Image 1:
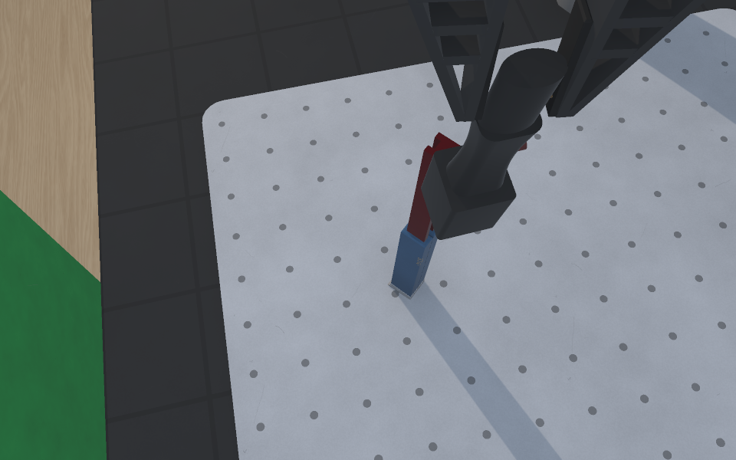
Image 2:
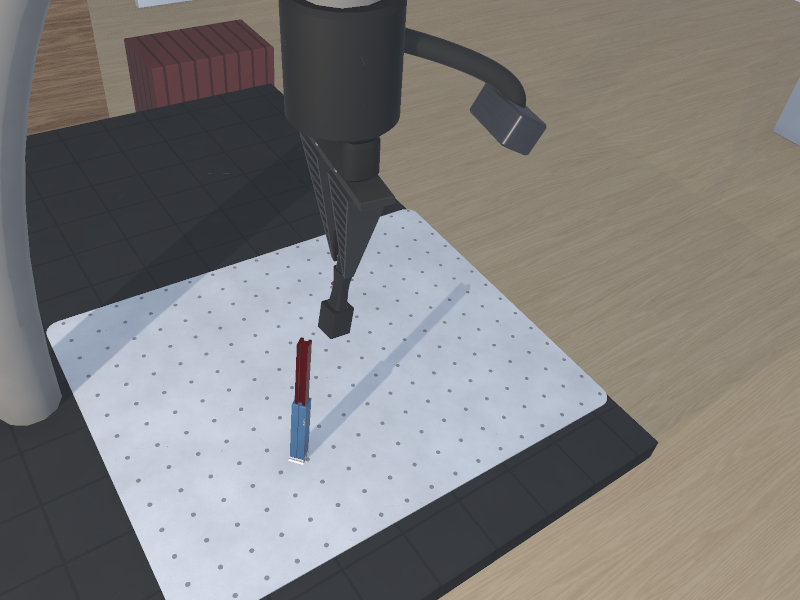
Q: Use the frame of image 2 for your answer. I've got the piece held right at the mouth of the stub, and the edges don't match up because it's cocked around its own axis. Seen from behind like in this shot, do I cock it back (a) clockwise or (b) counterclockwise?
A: b
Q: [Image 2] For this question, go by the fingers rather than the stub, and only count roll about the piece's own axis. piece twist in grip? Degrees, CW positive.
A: -12.3°
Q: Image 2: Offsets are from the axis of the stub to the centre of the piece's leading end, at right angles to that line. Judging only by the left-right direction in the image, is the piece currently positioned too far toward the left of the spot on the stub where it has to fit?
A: No
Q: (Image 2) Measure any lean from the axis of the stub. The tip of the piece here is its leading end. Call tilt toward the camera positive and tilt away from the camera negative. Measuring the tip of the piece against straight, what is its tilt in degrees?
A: +3.8°
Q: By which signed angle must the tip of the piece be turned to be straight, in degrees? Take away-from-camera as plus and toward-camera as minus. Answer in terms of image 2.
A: +3.8°
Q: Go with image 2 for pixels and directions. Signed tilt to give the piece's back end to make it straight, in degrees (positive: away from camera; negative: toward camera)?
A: -3.8°
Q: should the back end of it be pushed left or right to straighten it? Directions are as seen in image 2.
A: left
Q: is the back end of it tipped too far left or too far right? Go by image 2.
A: right
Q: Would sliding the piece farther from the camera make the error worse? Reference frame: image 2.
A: Yes
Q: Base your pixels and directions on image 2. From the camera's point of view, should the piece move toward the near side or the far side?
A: Toward the near side.
